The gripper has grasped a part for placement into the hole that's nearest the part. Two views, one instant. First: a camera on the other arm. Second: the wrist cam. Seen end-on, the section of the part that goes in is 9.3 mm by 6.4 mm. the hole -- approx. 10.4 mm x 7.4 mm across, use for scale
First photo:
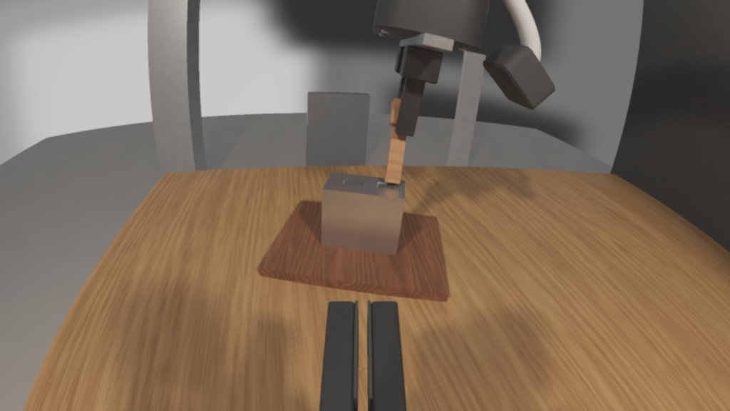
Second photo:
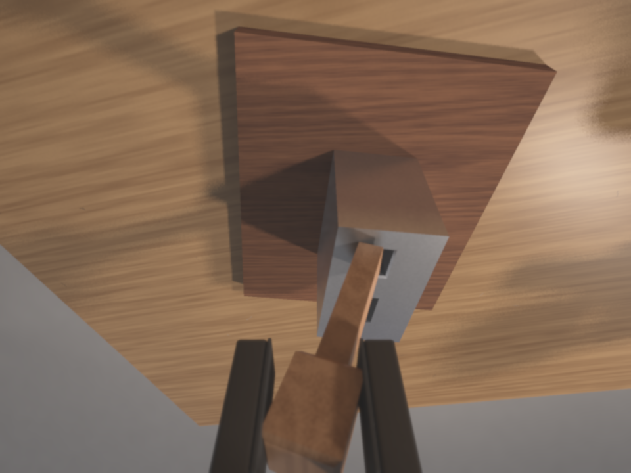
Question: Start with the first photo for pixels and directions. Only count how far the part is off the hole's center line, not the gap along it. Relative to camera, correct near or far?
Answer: Near
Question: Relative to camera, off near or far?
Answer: Far
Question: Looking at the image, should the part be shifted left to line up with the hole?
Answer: Yes
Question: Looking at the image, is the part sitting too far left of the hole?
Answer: No
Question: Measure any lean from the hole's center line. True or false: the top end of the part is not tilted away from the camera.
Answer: False
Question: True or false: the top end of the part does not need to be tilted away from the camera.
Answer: True
